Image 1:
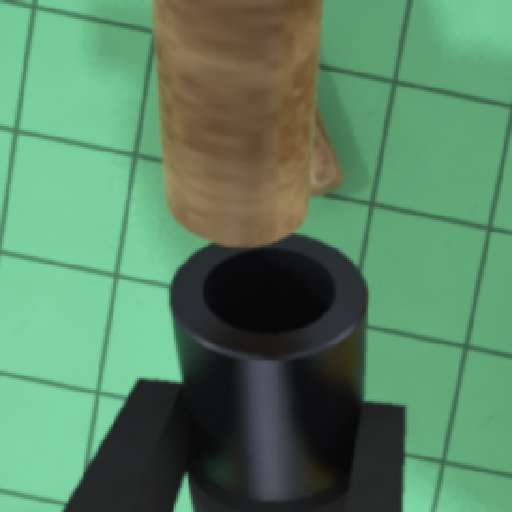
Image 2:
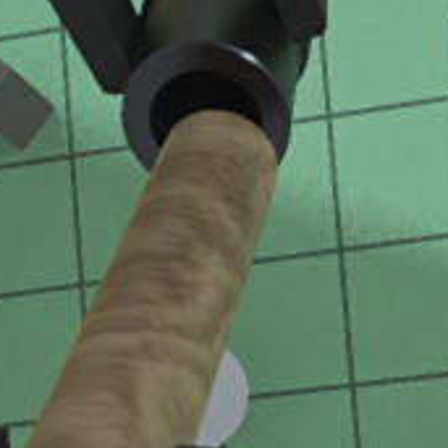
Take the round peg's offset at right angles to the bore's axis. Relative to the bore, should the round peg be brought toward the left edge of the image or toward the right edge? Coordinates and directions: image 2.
It should be brought toward the left edge.
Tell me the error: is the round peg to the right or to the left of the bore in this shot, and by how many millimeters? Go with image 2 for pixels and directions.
To the right, 3.3 millimeters
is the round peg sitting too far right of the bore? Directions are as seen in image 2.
yes
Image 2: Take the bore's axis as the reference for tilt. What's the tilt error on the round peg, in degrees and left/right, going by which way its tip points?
5° right
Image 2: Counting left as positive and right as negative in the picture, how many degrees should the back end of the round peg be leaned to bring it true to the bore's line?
-5°
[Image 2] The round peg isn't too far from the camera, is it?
No, it isn't.
